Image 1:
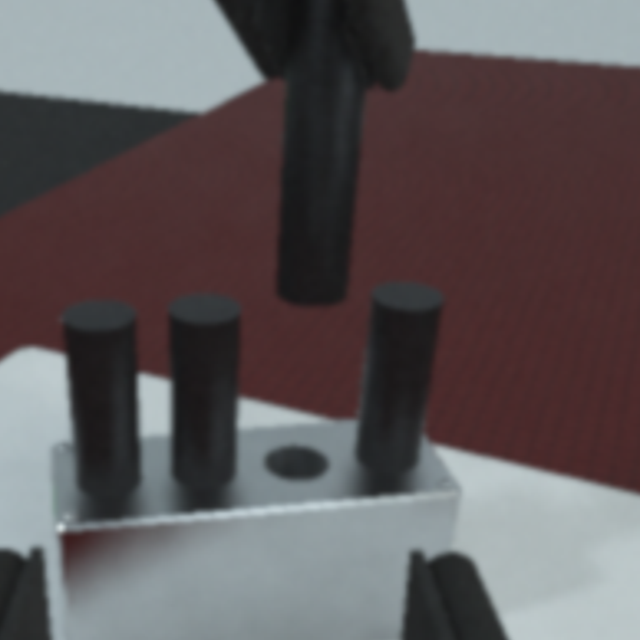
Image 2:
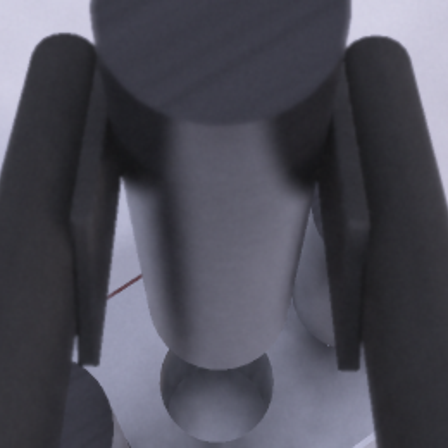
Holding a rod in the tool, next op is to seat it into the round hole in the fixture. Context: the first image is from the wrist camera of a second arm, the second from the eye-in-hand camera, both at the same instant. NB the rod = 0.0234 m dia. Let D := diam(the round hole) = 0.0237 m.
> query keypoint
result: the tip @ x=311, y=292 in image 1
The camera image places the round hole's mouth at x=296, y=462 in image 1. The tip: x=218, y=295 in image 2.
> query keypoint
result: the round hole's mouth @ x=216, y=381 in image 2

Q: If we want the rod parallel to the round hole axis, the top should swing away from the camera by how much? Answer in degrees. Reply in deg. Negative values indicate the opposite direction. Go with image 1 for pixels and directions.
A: 0
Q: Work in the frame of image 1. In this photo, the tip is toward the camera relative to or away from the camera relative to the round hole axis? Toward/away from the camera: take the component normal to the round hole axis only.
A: Away
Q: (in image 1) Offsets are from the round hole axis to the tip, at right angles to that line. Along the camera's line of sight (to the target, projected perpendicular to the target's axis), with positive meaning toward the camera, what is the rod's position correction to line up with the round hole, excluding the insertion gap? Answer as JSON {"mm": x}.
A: {"mm": 2.2}
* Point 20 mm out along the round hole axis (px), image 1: x=299, y=414
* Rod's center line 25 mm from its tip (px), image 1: x=316, y=217
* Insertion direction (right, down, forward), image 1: [0.00, 0.84, 0.54]
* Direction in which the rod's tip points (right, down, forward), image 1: [0.00, 0.84, 0.54]
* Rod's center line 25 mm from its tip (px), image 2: x=218, y=255
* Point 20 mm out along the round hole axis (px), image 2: x=216, y=362
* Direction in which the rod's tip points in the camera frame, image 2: [0.03, 0.50, 0.87]
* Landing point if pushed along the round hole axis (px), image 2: x=218, y=368
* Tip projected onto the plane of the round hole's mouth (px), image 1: x=299, y=459
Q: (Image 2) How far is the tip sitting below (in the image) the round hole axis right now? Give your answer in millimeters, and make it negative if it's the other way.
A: -2.4
